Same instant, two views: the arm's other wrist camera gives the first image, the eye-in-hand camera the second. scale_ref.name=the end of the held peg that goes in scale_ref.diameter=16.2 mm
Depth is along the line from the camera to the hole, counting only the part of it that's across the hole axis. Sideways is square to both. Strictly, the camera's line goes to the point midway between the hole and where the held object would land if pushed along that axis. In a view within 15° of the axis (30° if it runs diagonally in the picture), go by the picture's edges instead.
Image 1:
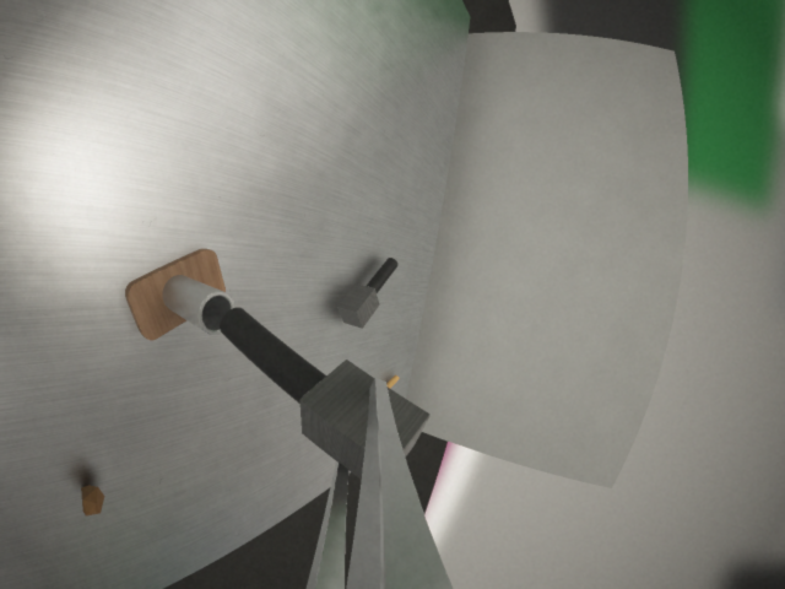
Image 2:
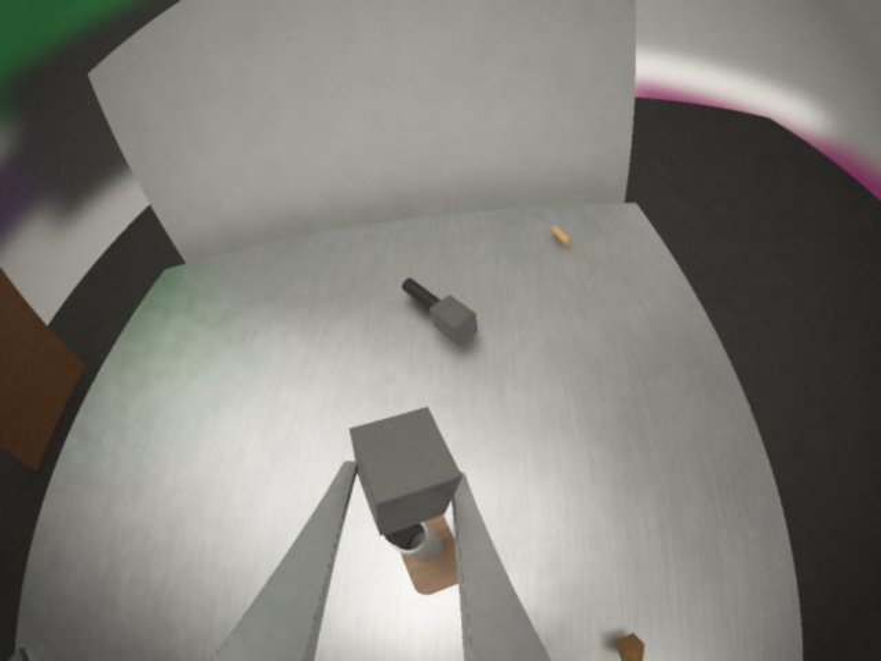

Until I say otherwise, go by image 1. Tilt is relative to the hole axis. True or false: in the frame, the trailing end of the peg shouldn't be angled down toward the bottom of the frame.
True
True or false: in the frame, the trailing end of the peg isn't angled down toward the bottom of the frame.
False
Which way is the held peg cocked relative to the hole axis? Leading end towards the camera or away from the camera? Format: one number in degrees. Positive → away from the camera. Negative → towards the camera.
-10
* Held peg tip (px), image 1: x=233, y=321
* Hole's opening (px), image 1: x=217, y=313
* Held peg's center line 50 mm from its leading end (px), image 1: x=304, y=382
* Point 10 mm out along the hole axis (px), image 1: x=227, y=318
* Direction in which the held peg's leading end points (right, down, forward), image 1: [-0.82, -0.46, 0.35]
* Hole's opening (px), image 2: x=407, y=533
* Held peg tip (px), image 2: x=397, y=531
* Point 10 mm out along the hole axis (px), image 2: x=403, y=530
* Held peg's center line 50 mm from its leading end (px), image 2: x=399, y=503
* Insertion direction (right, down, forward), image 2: [0.16, 0.66, 0.74]
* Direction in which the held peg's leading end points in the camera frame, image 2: [-0.12, 0.71, 0.70]
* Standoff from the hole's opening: 18.3 mm
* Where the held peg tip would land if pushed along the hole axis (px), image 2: x=406, y=537
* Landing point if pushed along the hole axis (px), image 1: x=214, y=312
